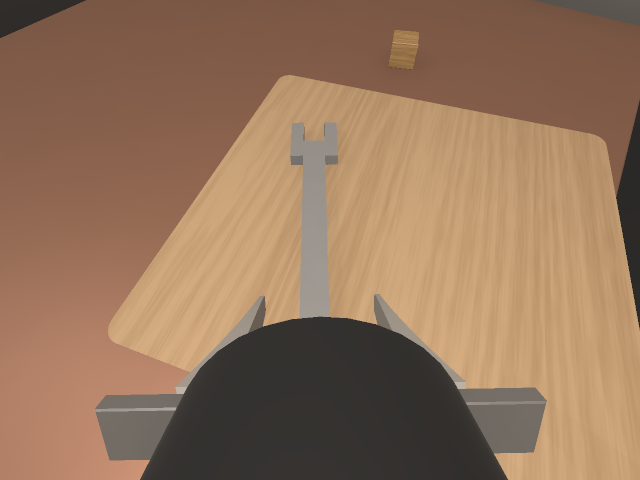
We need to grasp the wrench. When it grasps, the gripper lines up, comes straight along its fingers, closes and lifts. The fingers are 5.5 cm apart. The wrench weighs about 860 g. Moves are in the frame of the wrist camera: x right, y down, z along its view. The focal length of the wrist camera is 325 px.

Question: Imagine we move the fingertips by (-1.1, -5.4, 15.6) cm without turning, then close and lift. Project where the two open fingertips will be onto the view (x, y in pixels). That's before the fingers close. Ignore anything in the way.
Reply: (280, 217) and (336, 216)

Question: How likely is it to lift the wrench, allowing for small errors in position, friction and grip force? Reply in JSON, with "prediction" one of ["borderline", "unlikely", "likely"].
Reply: {"prediction": "likely"}

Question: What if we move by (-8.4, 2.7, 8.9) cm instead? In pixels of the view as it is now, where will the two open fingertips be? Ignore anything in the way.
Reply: (176, 315) and (247, 314)

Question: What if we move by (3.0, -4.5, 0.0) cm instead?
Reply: (325, 213) and (434, 211)

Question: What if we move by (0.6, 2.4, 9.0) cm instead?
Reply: (292, 311) and (362, 309)

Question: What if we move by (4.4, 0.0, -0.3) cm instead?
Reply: (352, 304) and (462, 302)

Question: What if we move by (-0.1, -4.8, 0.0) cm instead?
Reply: (262, 208) and (371, 206)

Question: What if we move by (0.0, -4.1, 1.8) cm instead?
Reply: (270, 223) and (368, 221)

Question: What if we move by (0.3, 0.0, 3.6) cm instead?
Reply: (280, 291) and (369, 290)
